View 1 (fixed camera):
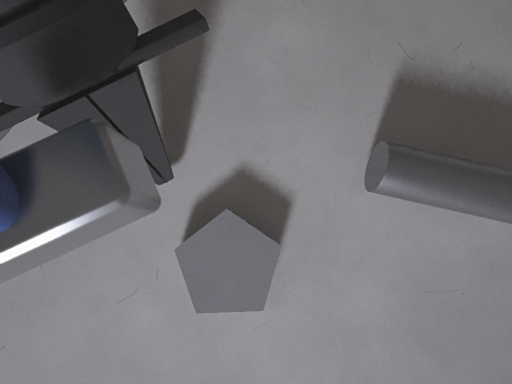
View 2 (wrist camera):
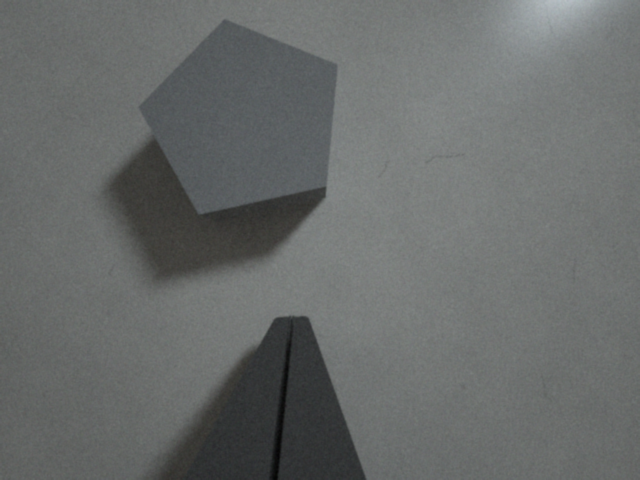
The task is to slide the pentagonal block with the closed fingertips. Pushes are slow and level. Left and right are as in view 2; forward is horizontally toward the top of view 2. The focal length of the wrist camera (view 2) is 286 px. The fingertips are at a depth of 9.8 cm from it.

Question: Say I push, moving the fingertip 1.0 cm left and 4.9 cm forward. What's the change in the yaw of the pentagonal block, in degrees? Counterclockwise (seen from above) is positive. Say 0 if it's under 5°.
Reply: 0

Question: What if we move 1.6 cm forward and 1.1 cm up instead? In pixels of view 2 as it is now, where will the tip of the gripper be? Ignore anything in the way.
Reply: (289, 275)

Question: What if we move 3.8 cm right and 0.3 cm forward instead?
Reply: (401, 313)
